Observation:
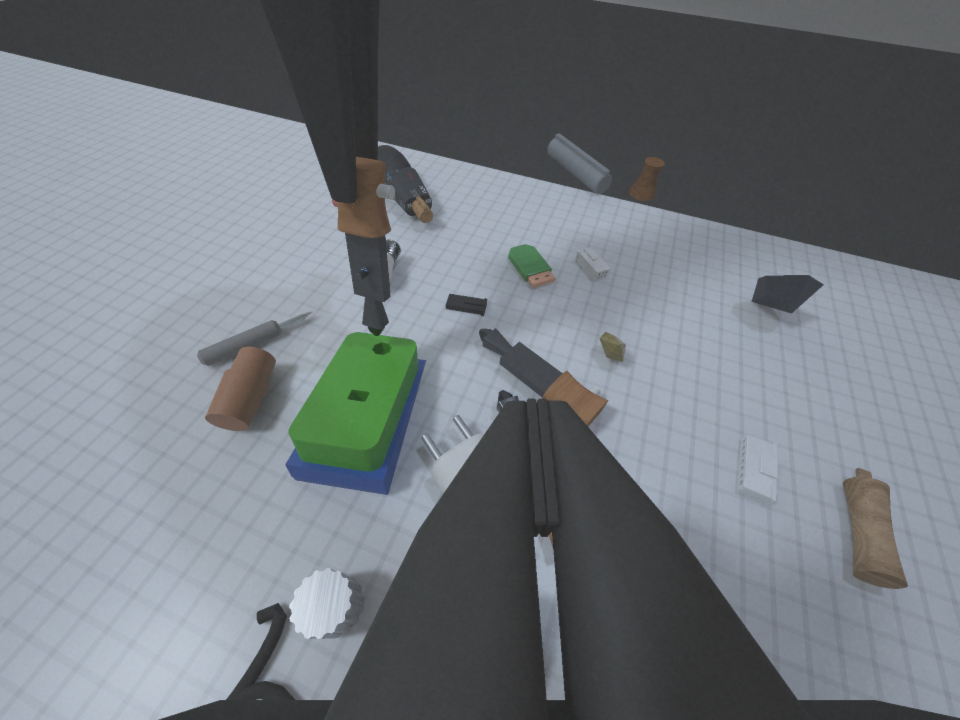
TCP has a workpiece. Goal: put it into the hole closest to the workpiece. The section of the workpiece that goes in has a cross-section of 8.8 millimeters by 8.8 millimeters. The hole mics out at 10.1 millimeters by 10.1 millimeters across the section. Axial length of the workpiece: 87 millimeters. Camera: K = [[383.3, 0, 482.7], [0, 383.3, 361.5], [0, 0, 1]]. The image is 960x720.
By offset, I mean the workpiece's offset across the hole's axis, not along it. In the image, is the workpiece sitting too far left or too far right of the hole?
Left

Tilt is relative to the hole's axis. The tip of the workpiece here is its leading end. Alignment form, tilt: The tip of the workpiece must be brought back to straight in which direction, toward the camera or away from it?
The tip must be brought back 4° away from the camera.

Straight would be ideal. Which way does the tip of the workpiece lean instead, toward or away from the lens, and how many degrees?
Toward the lens, 4°

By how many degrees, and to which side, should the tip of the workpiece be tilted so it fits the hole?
2° to the right

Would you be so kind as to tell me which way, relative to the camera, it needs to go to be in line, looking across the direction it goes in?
Toward the camera

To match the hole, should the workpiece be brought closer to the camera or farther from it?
Closer

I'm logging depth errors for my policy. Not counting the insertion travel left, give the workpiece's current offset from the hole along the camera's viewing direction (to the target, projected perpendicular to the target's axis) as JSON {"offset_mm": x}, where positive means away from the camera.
{"offset_mm": 2.4}
